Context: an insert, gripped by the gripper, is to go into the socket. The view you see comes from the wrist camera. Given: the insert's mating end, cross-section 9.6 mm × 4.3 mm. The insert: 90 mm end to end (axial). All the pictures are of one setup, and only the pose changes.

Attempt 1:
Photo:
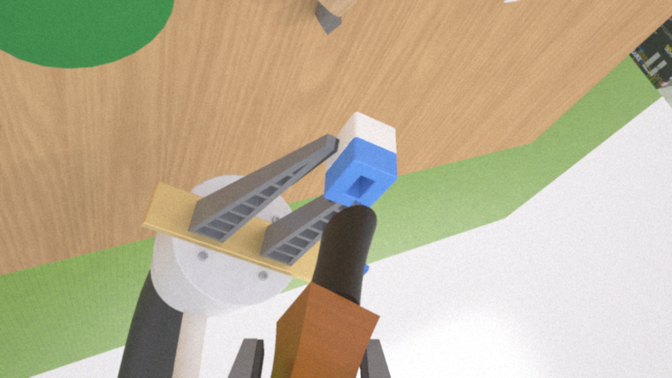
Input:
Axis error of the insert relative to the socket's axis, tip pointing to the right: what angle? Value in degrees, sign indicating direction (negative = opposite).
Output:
8.6
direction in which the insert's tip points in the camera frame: [0.19, -0.63, 0.75]

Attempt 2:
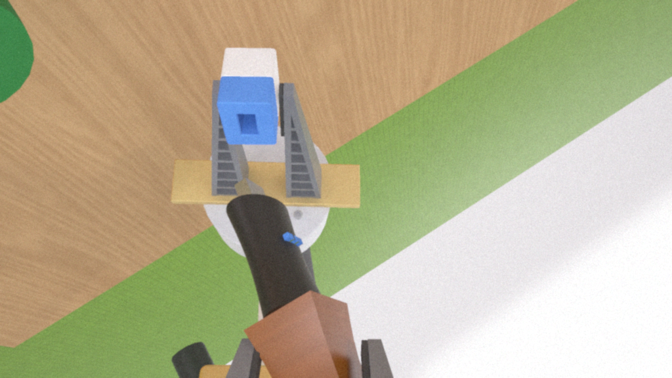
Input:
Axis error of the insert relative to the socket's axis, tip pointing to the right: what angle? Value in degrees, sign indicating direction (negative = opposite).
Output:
-21.8
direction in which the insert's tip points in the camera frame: [-0.38, -0.79, 0.49]

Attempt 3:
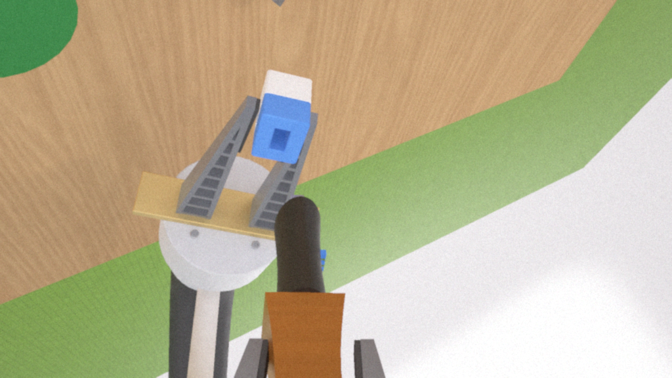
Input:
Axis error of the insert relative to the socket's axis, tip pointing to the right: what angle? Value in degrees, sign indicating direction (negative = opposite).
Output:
-4.0
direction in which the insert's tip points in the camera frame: [-0.09, -0.67, 0.74]
